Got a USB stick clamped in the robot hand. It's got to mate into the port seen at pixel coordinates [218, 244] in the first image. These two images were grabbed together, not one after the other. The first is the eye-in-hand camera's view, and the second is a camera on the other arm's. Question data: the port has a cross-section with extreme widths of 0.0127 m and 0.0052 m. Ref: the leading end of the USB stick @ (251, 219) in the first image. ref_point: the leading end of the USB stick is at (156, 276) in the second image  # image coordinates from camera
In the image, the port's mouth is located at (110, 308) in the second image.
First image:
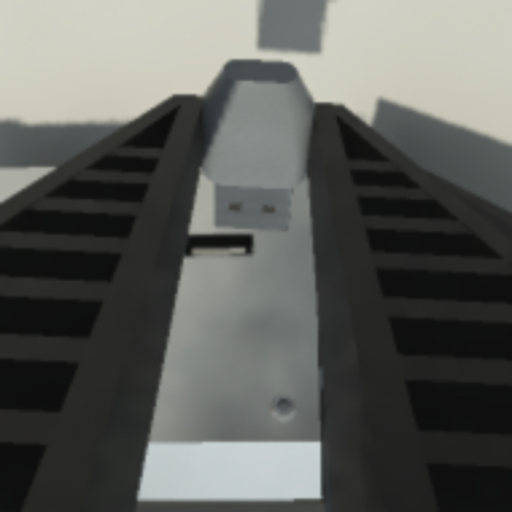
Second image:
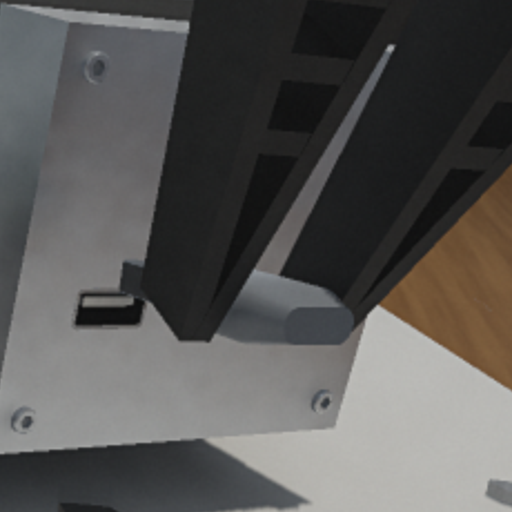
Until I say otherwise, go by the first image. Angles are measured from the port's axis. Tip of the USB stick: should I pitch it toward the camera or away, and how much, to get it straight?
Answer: Toward, 7°

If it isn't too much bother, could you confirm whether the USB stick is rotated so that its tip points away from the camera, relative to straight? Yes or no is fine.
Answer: Yes

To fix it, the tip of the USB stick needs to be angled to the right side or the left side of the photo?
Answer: It needs to be angled to the right side.

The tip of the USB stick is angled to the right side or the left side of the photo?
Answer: It is angled to the left side.

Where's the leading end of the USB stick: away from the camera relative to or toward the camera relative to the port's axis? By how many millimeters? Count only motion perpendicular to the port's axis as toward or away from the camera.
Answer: 10.8 mm toward

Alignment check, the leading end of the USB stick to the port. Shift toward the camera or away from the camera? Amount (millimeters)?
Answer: 10.8 mm away
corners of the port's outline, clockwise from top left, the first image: (185, 235), (253, 234), (252, 254), (183, 255)
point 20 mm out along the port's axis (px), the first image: (209, 163)
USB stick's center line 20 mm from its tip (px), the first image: (256, 135)
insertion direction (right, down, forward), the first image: [0.04, 0.78, 0.62]
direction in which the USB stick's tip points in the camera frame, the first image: [-0.06, 0.70, 0.71]
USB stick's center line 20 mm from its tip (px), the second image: (249, 304)
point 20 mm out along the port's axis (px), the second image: (197, 353)
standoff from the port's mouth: 16.4 mm
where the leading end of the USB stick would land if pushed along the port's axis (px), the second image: (84, 243)
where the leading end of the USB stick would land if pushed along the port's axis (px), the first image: (256, 285)

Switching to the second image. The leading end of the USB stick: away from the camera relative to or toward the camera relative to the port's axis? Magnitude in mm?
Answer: 10.4 mm toward

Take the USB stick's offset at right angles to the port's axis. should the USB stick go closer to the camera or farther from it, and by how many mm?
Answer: farther from the camera, 10.4 mm
